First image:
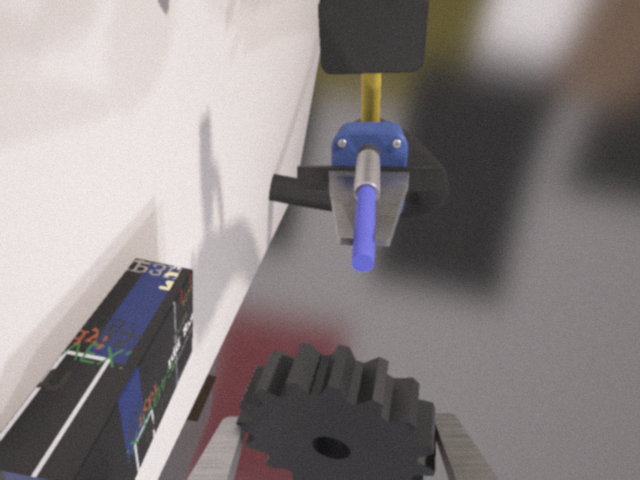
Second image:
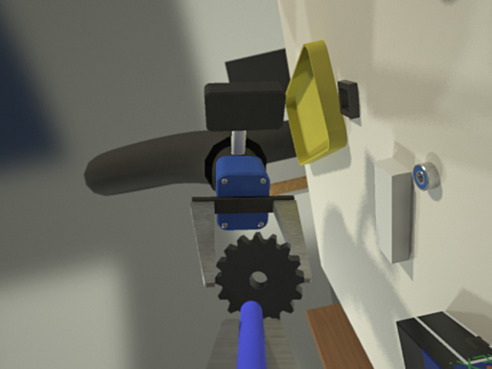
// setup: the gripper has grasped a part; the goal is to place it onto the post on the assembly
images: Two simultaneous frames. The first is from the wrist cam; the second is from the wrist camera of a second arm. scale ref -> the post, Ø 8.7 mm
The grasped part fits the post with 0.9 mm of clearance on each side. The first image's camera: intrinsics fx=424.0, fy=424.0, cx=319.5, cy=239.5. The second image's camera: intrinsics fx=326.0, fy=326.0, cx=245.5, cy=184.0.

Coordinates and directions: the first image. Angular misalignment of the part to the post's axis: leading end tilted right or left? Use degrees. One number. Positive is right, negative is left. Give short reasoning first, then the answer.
Leading end at (340, 407)
10 mm back along its center line: (332, 440)
If it were straight, that would be at (337, 440)
The difference has a component of 4.8 px left
At about 3.75 px/mm, that's 4.8 / 3.75 = 1.3 mm
Its back end leans asin(1.3 / 10) = 7° that way, so its leading end points right
=> 7
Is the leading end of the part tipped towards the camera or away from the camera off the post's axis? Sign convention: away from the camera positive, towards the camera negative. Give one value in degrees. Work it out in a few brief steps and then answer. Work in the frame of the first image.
Leading end at (340, 407)
10 mm back along its center line: (332, 440)
If it were straight, that would be at (337, 440)
The difference has a component of 0.2 px away from the camera
At about 2.01 px/mm, that's 0.2 / 2.01 = 0.1 mm
Its back end leans asin(0.1 / 10) = 1° that way, so its leading end points towards the camera
=> -1
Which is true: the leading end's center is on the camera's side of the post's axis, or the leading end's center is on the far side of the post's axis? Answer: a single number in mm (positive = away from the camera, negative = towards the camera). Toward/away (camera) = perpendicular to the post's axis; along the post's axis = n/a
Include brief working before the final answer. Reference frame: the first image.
The first image: leading end at (340, 407), post at (362, 263)
The second image: leading end at (258, 280), post at (251, 311)
Let g be the gap along the axis, d the offset away from the first image's camera, and s the offset to the right in the first image
s ≈ -4.0 mm
In the first image it looks 41.4 mm out along the axis: 0.62 g + 0.78 d + 0.02 s = 41.4
In the second image it looks 16.9 mm out along the axis: 0.4 g - 0.92 d - 0.04 s = 16.9
Solving: g = 58.0 mm, d = 7.0 mm
=> 7.0
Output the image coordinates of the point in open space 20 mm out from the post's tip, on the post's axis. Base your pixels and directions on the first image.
(360, 299)
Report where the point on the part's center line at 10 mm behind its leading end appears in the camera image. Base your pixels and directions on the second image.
(260, 275)
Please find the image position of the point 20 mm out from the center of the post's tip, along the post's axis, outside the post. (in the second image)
(251, 293)
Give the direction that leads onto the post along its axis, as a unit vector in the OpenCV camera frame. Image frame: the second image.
[-0.01, 0.04, -1.00]
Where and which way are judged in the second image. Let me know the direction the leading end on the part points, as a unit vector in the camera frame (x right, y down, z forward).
[-0.14, 0.04, -0.99]
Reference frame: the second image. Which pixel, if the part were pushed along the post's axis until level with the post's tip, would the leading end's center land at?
(262, 327)
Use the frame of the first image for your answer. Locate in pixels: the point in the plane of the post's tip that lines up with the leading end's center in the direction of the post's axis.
(351, 276)
